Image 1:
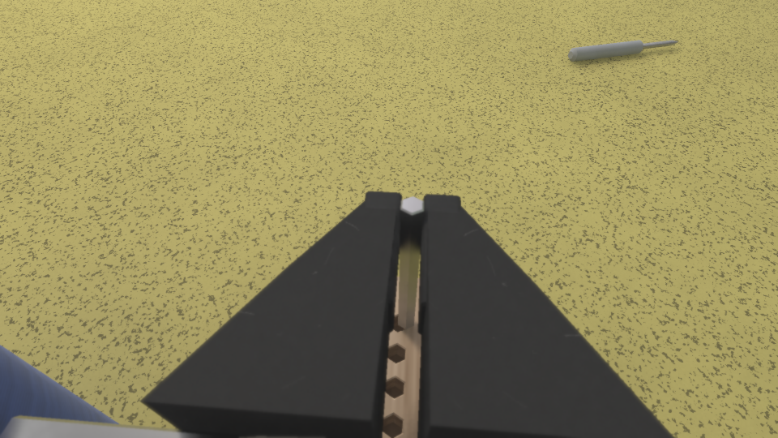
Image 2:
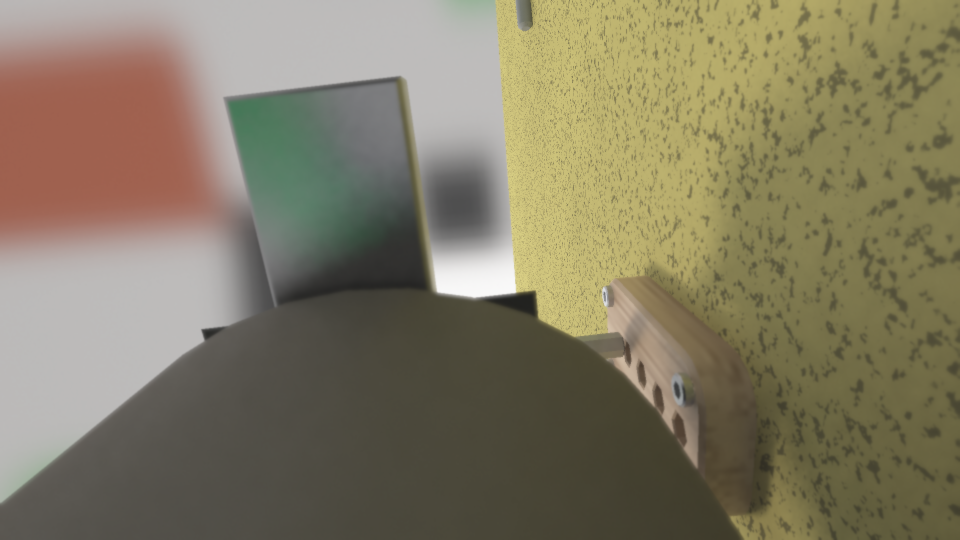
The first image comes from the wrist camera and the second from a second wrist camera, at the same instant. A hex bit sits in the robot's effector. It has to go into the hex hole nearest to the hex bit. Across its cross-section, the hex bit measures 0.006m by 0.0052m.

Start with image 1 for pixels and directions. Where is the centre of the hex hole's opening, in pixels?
(398, 323)
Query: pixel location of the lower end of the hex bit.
(406, 321)
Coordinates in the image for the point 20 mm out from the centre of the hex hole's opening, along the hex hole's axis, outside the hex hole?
(400, 289)
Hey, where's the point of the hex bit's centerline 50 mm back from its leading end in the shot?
(411, 219)
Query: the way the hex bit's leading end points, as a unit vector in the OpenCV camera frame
[0.01, 0.67, 0.74]
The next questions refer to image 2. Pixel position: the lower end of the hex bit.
(621, 344)
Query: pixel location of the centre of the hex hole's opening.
(627, 353)
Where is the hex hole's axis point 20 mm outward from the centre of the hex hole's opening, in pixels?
(544, 360)
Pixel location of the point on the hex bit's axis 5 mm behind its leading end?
(601, 346)
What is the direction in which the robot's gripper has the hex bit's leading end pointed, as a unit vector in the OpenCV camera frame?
[0.99, -0.12, 0.00]
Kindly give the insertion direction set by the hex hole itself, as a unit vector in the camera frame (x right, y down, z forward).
[1.00, -0.09, -0.02]
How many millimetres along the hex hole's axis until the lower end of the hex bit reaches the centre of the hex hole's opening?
1 mm
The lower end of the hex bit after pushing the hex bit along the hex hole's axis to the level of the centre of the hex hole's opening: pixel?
(626, 343)
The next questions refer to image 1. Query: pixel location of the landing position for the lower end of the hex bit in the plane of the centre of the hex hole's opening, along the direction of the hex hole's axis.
(405, 323)
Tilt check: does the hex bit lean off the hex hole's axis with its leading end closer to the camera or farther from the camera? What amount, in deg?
Farther, 1.1°
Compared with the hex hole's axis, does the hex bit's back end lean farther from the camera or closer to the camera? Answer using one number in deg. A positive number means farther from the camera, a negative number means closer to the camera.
-1.1
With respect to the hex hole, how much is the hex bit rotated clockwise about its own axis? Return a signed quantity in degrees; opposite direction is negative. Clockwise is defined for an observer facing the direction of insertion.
0.8
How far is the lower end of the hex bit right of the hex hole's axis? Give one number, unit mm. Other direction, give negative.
3
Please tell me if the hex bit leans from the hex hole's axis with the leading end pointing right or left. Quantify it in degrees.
Right, 1.1°
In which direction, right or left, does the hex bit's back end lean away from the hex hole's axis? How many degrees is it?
Left, 1.1°
